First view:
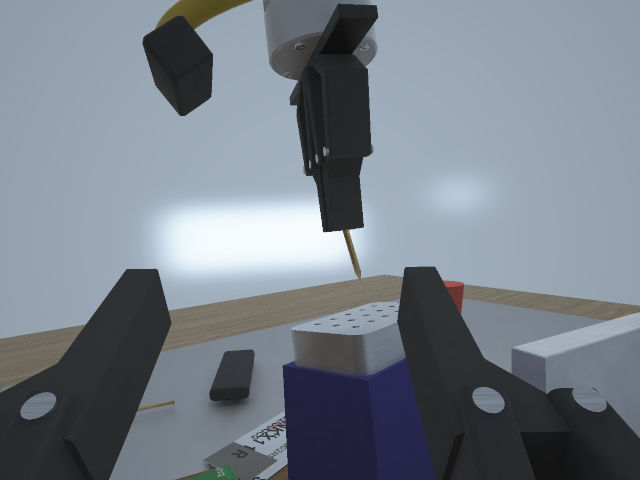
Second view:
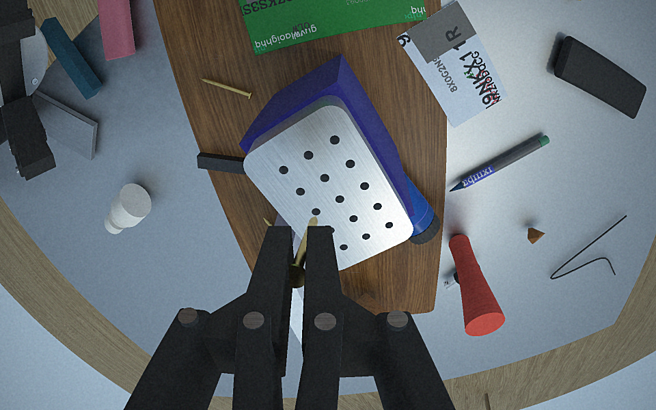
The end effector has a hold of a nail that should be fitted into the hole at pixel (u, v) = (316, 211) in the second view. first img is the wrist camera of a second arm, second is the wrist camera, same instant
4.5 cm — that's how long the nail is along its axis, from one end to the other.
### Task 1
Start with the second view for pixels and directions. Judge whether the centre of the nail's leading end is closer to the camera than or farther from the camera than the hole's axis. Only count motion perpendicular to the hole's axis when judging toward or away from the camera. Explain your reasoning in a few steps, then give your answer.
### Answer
The second view: leading end at (315, 216), hole at (316, 211)
The first view: leading end at (360, 281), hole at (385, 316)
Let g be the gap along the axis, d the offset away from the second view's camera, and s the offset to the right in the second view
s ≈ -0.2 mm
In the second view it looks 1.9 mm out along the axis: 0.56 g + 0.83 d = 1.9
In the first view it looks 19.8 mm out along the axis: 0.98 g + 0.06 d + 0.17 s = 19.8
Solving: g = 21.0 mm, d = -11.9 mm
Final answer: closer
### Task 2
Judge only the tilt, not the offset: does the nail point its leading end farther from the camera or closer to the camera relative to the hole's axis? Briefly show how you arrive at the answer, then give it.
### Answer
Leading end at (315, 216)
30 mm back along its center line: (302, 251)
If it were straight, that would be at (314, 268)
The difference has a component of 14.4 px closer to the camera
At about 2.24 px/mm, that's 14.4 / 2.24 = 6.4 mm
Its rear end leans asin(6.4 / 30) = 12° that way, so its leading end points farther from the camera
Final answer: farther
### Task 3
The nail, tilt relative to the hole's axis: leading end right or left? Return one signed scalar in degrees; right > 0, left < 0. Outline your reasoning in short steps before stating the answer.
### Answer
Leading end at (315, 216)
30 mm back along its center line: (302, 251)
If it were straight, that would be at (314, 268)
The difference has a component of 11.7 px left
At about 3.08 px/mm, that's 11.7 / 3.08 = 3.8 mm
Its rear end leans asin(3.8 / 30) = 7° that way, so its leading end points right
Final answer: 7
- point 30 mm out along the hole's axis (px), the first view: (379, 262)
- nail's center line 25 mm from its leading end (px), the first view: (347, 238)
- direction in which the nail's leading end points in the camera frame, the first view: [0.29, 0.94, 0.17]
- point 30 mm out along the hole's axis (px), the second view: (314, 253)
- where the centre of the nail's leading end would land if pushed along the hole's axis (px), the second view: (316, 190)
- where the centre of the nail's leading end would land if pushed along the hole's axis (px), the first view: (365, 319)
